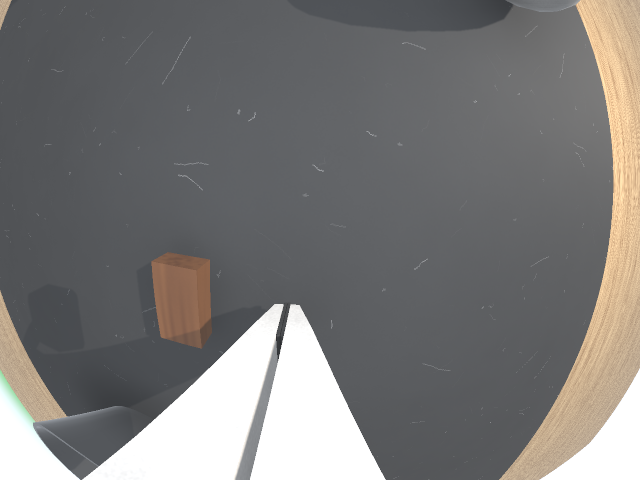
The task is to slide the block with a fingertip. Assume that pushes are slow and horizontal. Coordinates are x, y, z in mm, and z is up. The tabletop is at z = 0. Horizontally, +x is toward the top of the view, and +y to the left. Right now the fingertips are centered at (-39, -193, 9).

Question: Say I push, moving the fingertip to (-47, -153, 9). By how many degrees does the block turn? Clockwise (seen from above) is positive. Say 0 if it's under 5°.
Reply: 25

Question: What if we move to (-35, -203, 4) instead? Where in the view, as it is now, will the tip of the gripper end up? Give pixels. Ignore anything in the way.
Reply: (313, 308)

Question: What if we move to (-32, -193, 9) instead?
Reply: (287, 305)

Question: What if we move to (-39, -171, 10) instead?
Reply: (230, 322)
